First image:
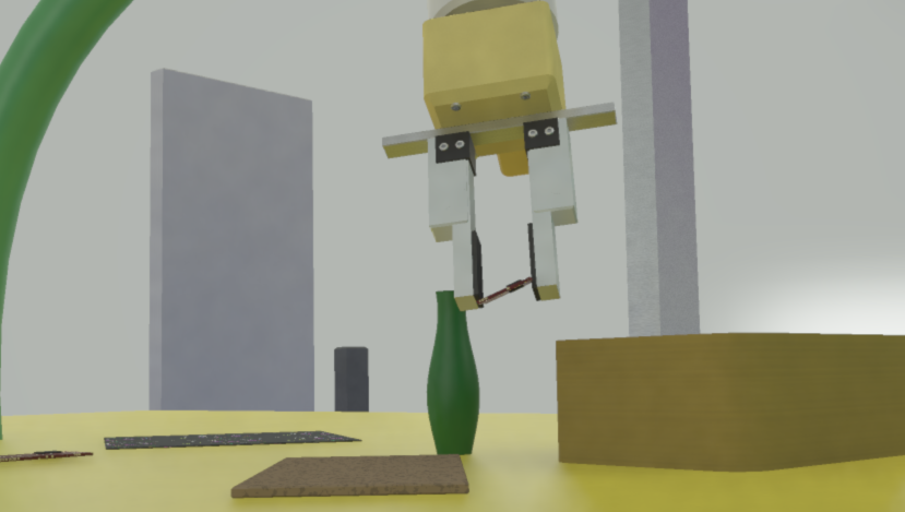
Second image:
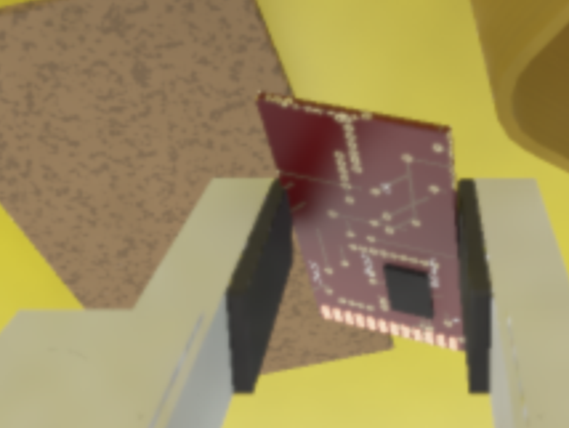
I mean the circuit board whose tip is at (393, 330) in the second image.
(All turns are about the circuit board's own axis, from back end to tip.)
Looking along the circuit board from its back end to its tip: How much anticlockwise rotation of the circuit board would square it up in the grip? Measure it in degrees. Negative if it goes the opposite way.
18

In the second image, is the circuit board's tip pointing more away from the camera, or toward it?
away

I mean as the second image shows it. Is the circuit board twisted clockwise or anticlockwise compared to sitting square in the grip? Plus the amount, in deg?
18° clockwise

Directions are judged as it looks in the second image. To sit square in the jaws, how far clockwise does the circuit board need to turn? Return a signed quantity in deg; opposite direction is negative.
-18

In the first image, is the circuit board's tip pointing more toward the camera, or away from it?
toward
